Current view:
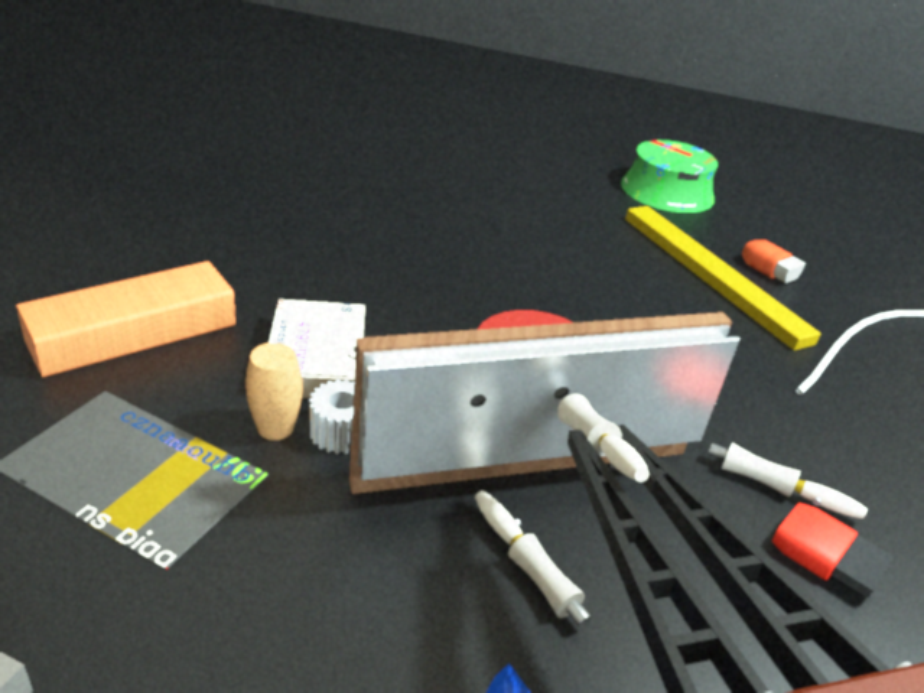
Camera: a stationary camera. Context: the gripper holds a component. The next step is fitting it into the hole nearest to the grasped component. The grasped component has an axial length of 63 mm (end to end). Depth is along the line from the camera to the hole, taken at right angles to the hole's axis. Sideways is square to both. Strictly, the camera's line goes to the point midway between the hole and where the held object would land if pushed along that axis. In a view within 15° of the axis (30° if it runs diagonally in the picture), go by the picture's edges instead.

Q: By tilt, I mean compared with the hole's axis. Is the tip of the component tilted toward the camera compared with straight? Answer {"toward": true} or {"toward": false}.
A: {"toward": false}
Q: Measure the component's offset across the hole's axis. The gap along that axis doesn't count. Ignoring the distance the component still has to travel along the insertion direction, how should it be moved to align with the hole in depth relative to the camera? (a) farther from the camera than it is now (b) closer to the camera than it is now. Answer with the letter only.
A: b
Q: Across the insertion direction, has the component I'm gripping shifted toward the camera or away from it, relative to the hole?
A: It has shifted away from the camera.
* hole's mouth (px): (561, 393)
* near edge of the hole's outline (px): (558, 388)
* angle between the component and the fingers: 15°
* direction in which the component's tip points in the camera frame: [-0.21, -0.26, 0.94]
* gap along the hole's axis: 0.0042 m
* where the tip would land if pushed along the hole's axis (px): (561, 395)
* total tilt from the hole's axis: 22°
